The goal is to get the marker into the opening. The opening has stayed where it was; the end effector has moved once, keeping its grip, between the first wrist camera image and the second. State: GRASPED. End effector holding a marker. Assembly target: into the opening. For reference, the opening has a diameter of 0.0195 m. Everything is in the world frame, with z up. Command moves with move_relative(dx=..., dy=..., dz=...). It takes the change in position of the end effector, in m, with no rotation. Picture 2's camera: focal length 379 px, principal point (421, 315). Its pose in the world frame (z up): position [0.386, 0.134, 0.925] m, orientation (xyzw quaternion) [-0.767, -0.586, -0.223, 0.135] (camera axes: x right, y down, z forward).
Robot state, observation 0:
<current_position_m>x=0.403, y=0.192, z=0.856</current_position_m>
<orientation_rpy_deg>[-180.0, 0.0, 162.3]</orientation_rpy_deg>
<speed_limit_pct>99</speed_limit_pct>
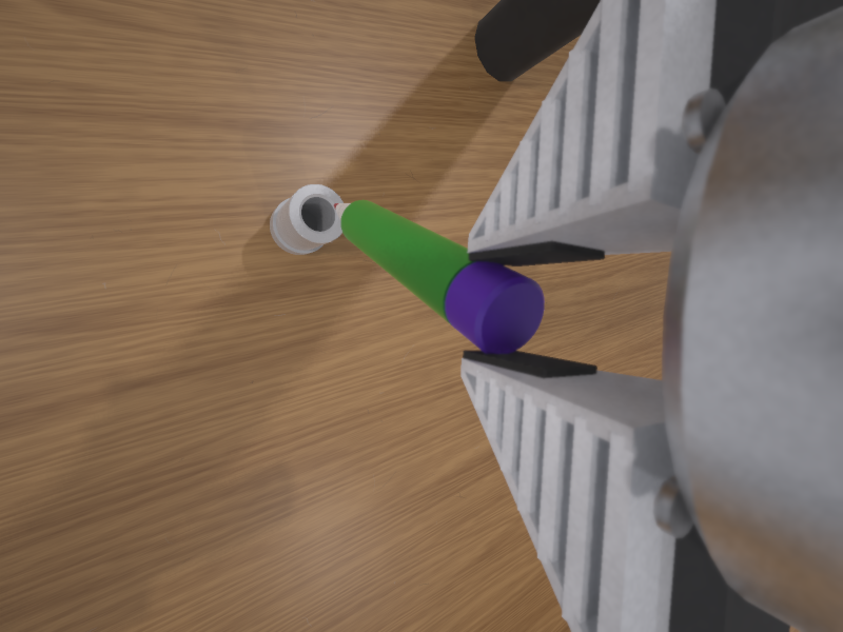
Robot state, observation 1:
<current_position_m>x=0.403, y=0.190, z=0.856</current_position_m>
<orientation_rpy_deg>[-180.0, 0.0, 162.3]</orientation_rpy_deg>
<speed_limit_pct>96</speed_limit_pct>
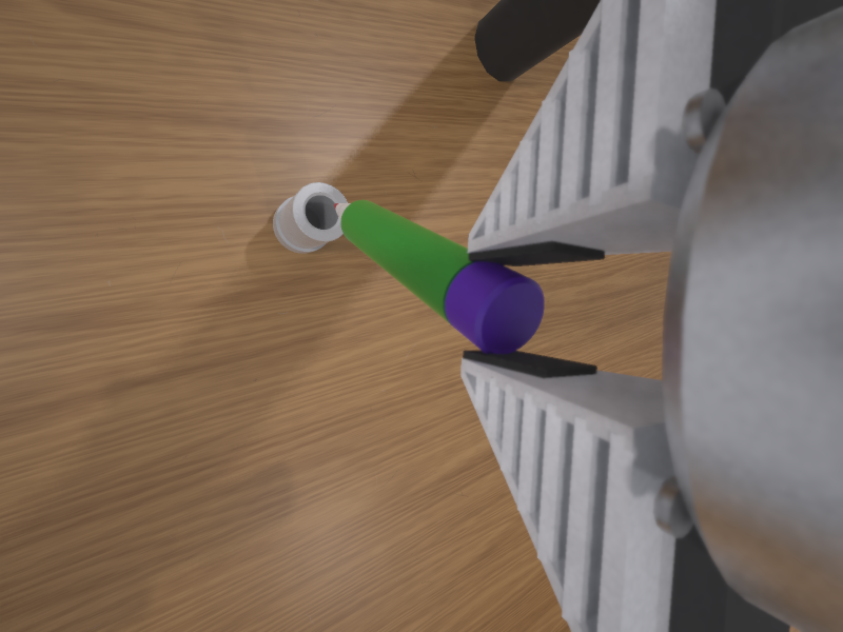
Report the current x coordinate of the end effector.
0.403
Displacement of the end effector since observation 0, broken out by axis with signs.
x=0.000, y=-0.002, z=0.000
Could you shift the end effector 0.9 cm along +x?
move_relative(dx=0.009, dy=0.000, dz=0.000)
